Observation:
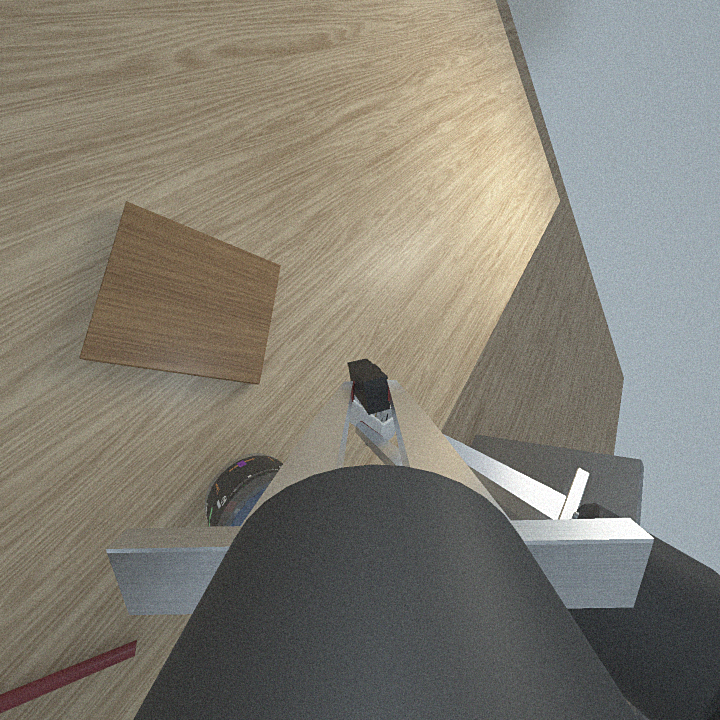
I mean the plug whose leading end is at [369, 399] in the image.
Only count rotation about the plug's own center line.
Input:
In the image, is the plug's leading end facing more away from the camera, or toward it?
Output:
away
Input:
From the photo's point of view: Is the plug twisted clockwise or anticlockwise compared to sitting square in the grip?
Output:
anticlockwise
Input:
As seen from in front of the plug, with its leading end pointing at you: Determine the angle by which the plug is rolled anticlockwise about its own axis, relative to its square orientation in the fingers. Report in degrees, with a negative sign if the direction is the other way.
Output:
-18
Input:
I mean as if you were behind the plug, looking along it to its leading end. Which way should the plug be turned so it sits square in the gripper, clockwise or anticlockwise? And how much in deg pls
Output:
clockwise, 18°
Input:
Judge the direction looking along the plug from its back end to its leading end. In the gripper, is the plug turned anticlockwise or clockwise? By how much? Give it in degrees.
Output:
anticlockwise, 18°
